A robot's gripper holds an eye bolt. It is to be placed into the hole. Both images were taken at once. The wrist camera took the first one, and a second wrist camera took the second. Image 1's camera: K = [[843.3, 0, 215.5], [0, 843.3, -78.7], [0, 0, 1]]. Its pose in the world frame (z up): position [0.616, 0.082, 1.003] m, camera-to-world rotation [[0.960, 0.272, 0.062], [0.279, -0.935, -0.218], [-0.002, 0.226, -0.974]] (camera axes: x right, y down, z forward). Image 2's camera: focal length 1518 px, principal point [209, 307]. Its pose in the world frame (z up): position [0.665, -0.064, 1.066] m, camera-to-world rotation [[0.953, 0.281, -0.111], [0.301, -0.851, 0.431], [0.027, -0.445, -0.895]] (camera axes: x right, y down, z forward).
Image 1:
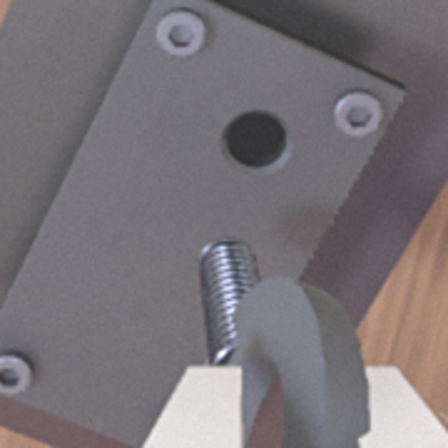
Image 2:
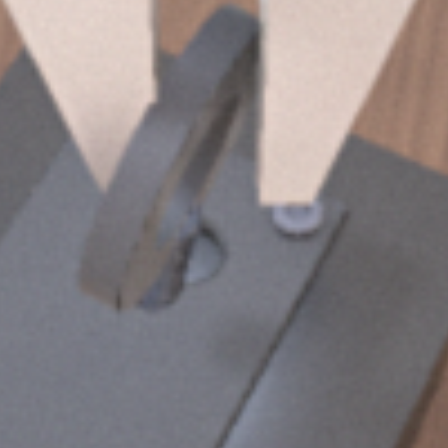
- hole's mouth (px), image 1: [256, 143]
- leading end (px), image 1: [226, 261]
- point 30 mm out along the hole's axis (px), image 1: [269, 275]
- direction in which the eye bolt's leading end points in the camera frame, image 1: [-0.10, -0.26, 0.96]
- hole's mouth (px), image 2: [189, 248]
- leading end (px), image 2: [150, 282]
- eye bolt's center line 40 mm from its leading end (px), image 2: [189, 109]
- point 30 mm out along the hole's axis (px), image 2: [192, 121]
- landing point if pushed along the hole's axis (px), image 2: [151, 324]
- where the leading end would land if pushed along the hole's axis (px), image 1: [225, 212]
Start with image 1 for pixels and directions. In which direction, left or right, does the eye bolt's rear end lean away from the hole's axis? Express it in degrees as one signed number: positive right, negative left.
+6
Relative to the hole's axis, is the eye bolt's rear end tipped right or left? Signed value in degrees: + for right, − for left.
+6
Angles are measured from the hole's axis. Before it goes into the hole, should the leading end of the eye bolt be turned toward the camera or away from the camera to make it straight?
away
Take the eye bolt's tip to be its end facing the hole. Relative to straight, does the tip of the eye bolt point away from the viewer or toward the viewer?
toward
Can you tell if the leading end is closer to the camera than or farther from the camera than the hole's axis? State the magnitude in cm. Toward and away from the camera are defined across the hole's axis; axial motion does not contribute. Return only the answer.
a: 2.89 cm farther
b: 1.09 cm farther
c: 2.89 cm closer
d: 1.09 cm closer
b
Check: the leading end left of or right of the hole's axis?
left
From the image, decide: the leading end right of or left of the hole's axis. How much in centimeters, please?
left, 0.51 cm
